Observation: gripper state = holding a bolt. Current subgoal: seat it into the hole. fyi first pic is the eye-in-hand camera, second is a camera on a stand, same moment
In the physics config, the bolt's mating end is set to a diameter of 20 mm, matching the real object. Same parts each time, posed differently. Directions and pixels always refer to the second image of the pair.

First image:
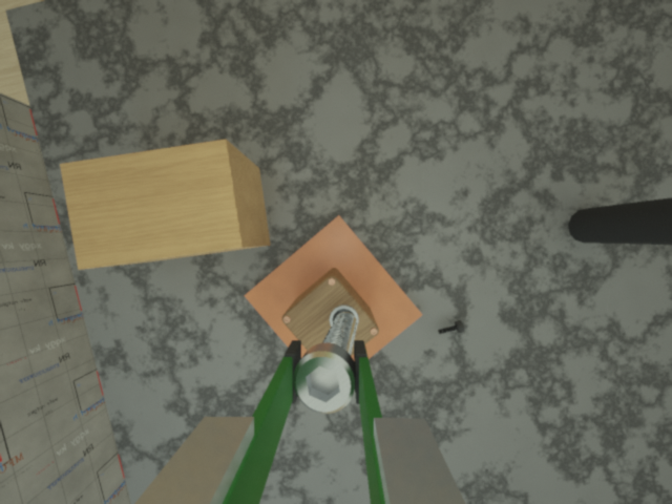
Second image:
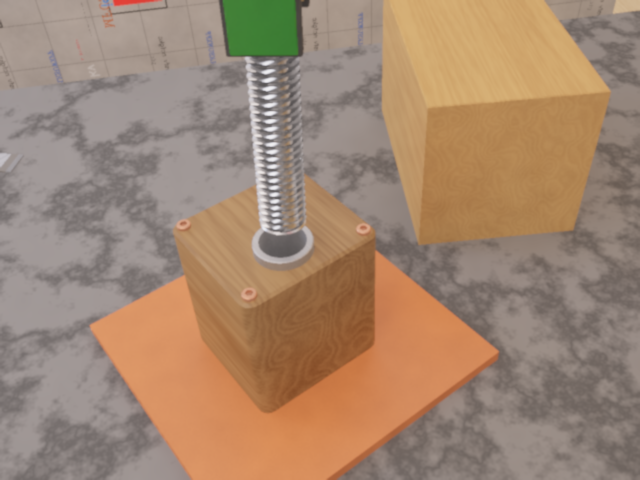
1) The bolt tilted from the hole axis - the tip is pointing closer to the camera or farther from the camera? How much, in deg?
closer, 7°
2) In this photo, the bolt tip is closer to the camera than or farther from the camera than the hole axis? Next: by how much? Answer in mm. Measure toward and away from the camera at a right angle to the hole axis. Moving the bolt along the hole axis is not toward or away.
closer, 2 mm
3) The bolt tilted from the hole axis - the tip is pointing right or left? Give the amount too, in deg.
left, 2°
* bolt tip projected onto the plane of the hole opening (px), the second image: [285, 243]

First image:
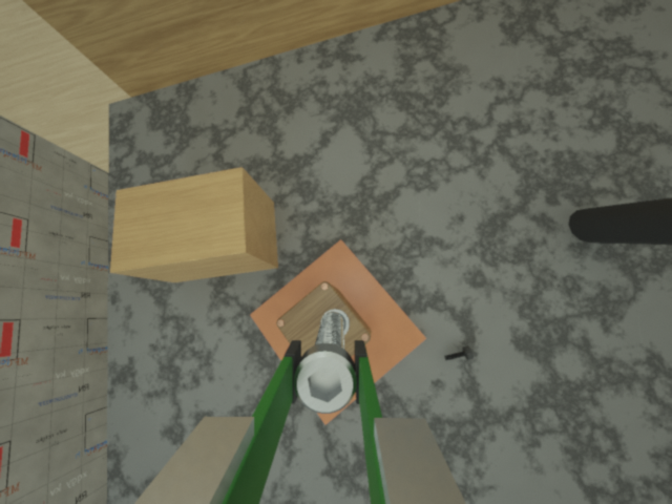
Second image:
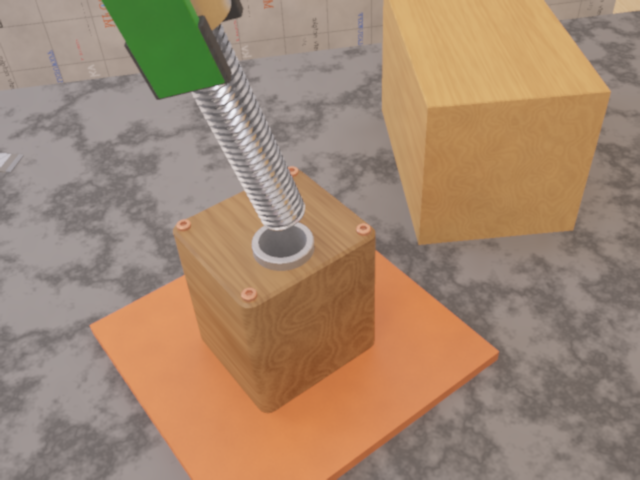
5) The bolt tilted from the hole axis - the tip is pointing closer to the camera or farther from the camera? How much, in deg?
farther, 4°
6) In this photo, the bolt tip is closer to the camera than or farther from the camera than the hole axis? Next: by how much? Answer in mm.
0 mm
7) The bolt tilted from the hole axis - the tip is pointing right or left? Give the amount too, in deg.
right, 15°
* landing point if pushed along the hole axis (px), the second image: [286, 240]

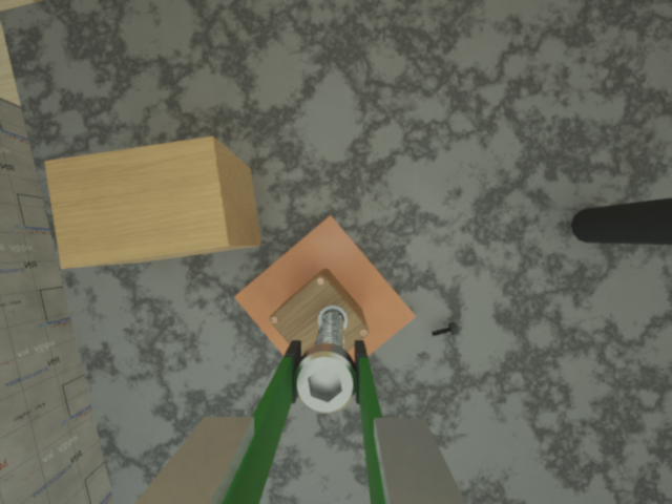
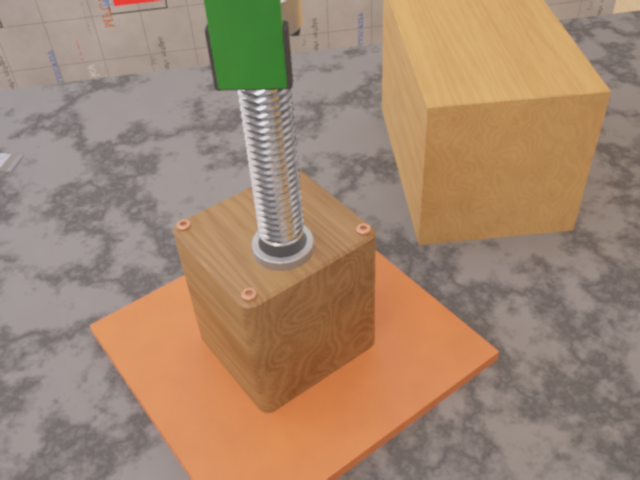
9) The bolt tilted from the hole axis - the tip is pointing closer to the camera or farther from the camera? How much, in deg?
0°
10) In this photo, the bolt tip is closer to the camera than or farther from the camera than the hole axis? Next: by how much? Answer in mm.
0 mm
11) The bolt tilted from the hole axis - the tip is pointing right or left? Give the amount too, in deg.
0°
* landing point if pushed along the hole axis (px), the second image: [282, 240]

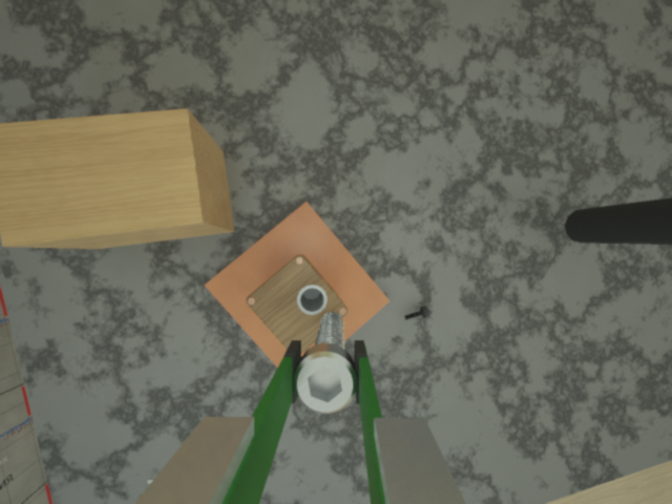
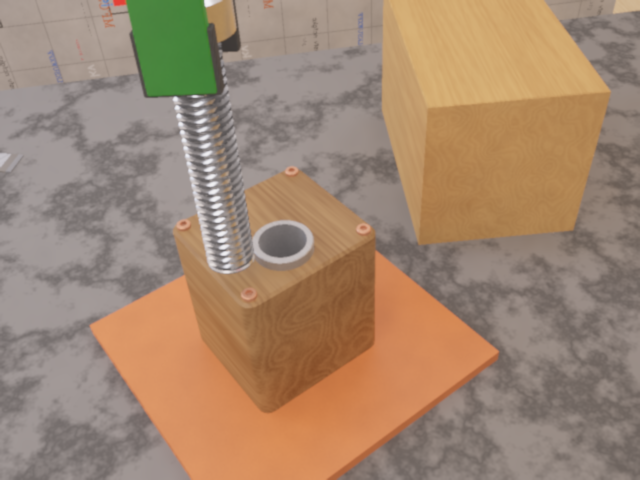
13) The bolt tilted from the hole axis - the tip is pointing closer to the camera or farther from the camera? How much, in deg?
closer, 7°
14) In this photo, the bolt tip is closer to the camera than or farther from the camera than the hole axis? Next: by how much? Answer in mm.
closer, 13 mm
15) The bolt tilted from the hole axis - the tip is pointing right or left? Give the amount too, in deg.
0°
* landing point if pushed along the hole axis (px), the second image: [233, 269]

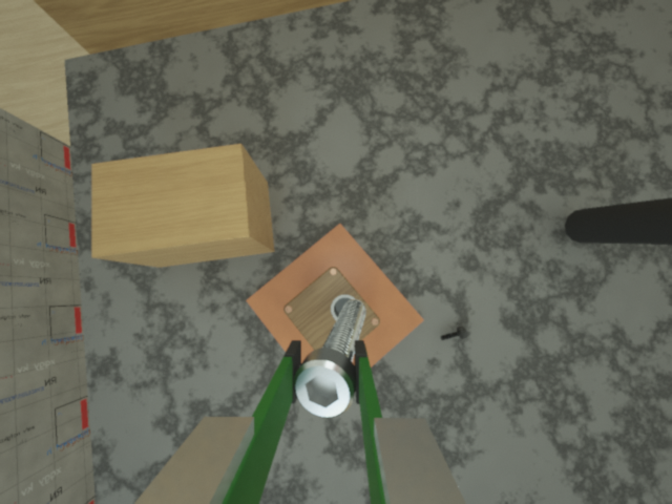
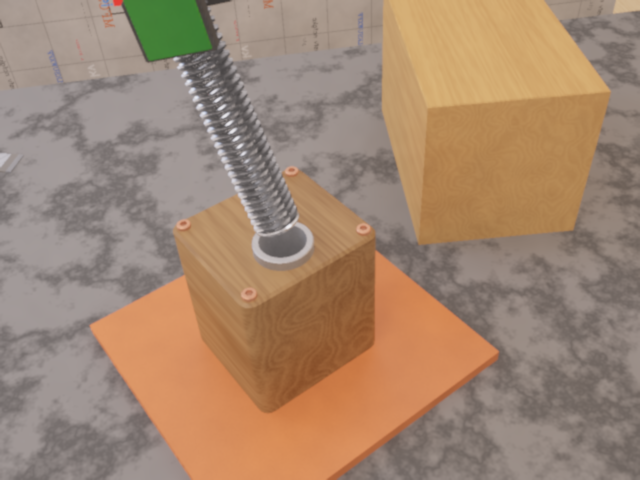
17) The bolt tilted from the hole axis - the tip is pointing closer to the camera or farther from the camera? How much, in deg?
closer, 15°
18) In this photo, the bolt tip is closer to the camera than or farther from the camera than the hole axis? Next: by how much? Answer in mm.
closer, 8 mm
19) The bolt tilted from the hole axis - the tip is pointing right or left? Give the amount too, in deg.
right, 16°
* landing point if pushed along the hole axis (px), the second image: [281, 254]

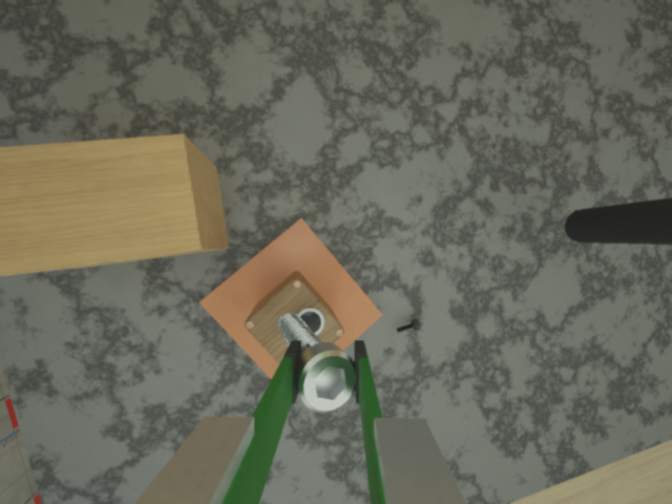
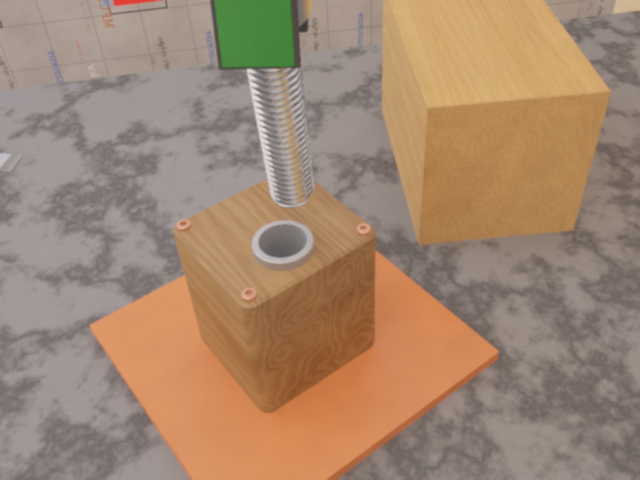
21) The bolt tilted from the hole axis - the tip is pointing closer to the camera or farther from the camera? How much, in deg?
farther, 11°
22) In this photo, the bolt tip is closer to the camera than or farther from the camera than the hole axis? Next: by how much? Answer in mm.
farther, 18 mm
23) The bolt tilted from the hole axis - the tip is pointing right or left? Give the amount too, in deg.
right, 2°
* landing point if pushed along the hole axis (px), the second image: [294, 212]
